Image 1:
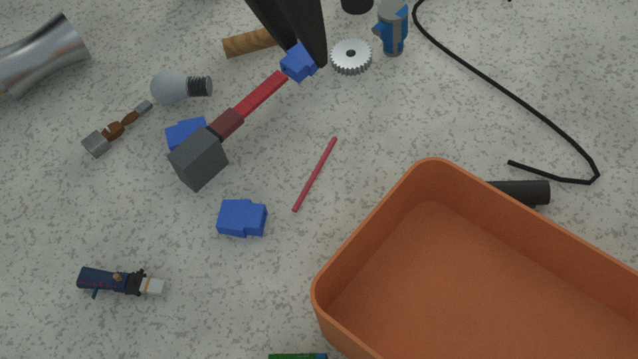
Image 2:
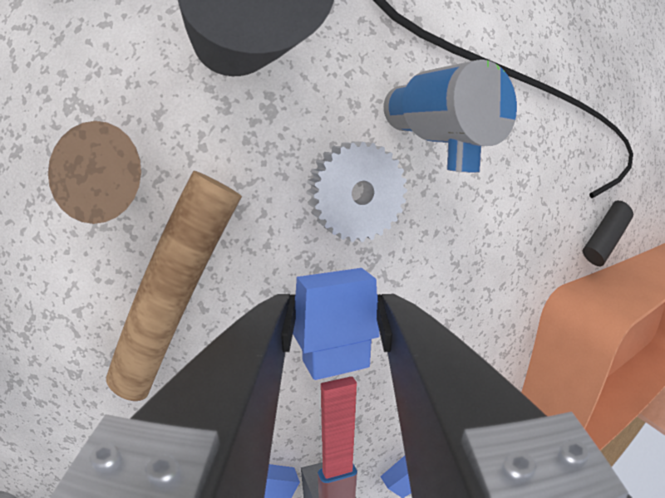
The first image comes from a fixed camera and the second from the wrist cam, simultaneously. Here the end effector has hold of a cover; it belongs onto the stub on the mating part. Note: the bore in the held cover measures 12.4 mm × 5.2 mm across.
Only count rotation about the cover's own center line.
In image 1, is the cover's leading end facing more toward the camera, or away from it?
toward
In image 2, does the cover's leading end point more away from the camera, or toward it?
away
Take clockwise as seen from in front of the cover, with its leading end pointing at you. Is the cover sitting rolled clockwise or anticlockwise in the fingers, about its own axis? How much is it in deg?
21 degrees clockwise
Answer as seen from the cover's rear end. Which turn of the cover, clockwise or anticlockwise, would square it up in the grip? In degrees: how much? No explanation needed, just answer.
21 degrees clockwise
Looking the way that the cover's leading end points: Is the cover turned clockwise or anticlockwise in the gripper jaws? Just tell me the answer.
anticlockwise
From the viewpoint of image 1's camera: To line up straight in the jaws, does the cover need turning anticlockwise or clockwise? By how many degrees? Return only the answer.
21 degrees anticlockwise
